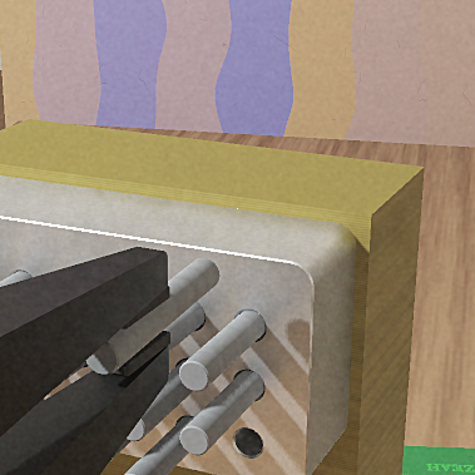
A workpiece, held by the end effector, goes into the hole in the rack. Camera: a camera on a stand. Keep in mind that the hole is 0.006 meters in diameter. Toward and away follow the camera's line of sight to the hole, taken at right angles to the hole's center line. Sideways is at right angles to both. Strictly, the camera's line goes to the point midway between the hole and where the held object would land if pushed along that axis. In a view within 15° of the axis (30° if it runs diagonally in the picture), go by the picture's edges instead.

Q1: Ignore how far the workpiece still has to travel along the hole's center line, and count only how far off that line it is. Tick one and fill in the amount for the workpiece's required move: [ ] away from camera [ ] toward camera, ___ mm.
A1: Away from camera, 27 mm

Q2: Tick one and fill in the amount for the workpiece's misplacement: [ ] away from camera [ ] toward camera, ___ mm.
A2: Toward camera, 27 mm

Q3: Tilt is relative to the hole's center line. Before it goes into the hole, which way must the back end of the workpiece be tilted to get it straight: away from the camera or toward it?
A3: The back end must be tilted 2° away from the camera.

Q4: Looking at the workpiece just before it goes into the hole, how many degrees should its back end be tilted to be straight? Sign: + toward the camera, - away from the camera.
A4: -2°

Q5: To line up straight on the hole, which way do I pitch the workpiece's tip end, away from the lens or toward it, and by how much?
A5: Toward the lens, 2°

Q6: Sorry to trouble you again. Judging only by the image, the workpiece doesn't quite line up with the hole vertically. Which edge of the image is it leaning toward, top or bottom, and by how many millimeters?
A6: Top, 28 mm
